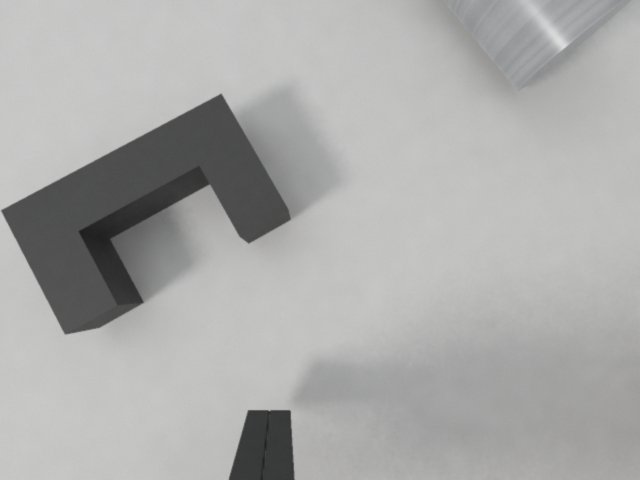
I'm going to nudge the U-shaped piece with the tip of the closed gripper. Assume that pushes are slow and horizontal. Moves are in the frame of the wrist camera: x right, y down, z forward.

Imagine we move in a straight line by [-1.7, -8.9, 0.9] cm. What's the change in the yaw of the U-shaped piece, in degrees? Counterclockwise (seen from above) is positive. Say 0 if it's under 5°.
45

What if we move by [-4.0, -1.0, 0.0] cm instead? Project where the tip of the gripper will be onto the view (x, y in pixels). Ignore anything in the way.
[132, 388]

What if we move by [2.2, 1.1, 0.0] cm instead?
[346, 459]

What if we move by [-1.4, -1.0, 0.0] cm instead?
[222, 388]

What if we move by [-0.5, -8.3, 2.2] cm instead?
[264, 148]
